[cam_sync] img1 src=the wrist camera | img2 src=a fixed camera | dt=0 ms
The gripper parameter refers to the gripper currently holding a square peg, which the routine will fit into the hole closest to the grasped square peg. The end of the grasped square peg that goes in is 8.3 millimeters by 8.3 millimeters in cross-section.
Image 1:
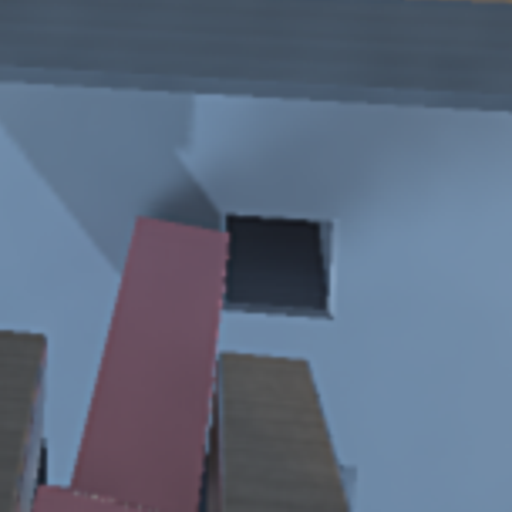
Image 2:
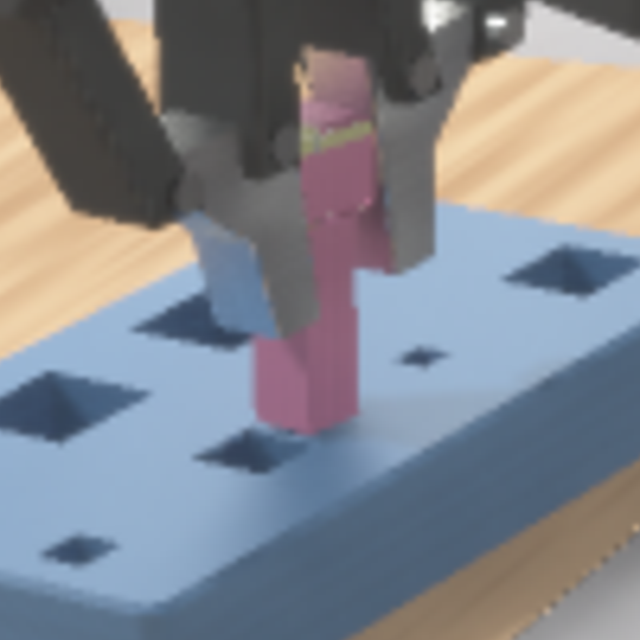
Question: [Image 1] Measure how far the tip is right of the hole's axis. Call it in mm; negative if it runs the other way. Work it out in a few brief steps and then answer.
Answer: Tip at (179,264), hole at (277,266)
Gap along the axis ≈ 0.5 mm
Pushed straight in, it lands at (179,259)
Its miss has a component of 98.5 px left
Scale that way ≈ 11.13 px/mm
Offset = 98.5 / 11.13 = 8.8 mm
Answer: -8.8

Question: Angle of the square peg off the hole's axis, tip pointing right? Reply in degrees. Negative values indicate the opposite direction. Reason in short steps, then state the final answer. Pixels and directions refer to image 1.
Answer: Tip at (179,264)
20 mm back along its center line: (138,494)
If it were straight, that would be at (160,502)
The difference has a component of 22.3 px left
At about 14.49 px/mm, that's 22.3 / 14.49 = 1.5 mm
Its rear end leans asin(1.5 / 20) = 4° that way, so its tip points right
Answer: 4

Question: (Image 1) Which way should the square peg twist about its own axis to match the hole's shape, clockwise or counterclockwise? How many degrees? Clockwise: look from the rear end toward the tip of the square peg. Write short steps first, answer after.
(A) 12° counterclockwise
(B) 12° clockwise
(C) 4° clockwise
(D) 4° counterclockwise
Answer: Across its tip, its midline runs from (134,255) to (225,273)
Matched to the hole, that would run from (133,257) to (225,270)
So it's rolled about 4° clockwise
Answer: D
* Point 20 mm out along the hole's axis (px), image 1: (289,506)
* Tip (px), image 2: (307,417)
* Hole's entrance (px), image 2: (257,450)
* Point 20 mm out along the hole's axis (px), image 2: (239,282)
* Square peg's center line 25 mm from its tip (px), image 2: (300,205)
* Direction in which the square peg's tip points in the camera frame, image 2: [0.00, 0.96, 0.27]
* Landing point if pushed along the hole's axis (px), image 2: (307,421)

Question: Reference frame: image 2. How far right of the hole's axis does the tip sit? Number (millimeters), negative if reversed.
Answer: 5.9

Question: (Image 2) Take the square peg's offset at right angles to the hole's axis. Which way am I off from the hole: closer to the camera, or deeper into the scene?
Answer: Deeper into the scene.
